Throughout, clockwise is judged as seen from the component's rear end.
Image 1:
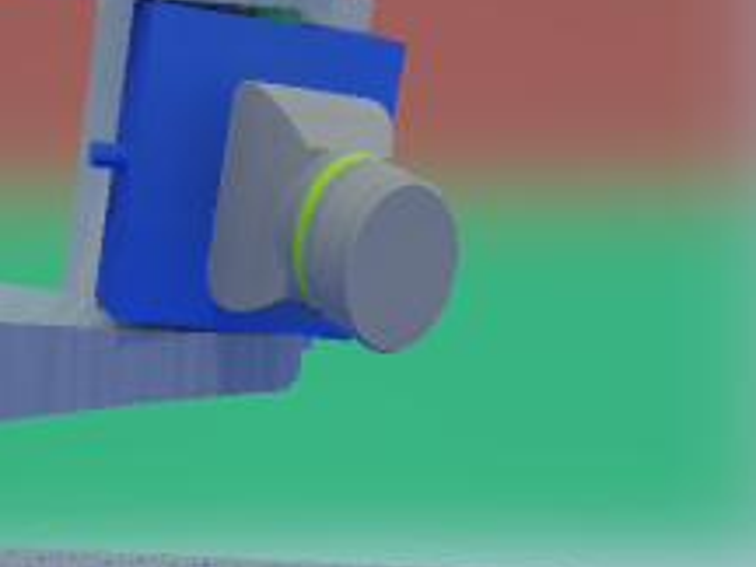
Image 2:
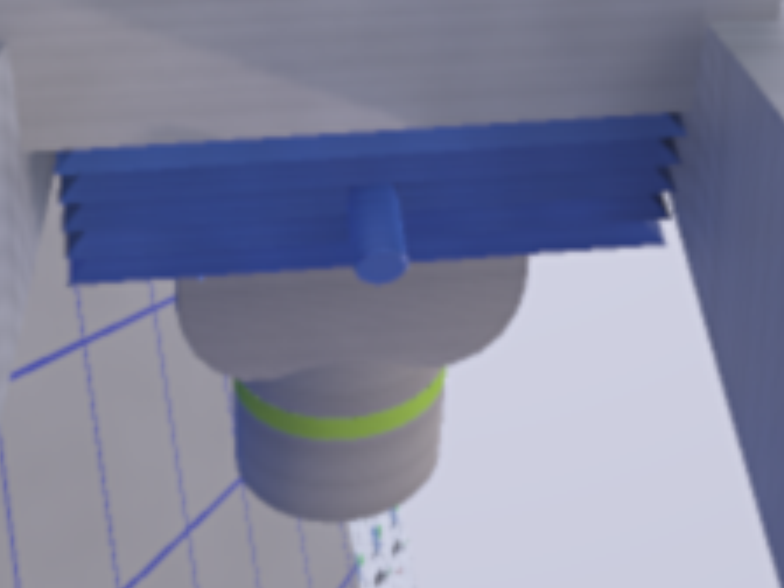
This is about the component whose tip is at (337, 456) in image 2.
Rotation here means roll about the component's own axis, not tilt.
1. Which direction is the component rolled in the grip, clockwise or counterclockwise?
Counterclockwise
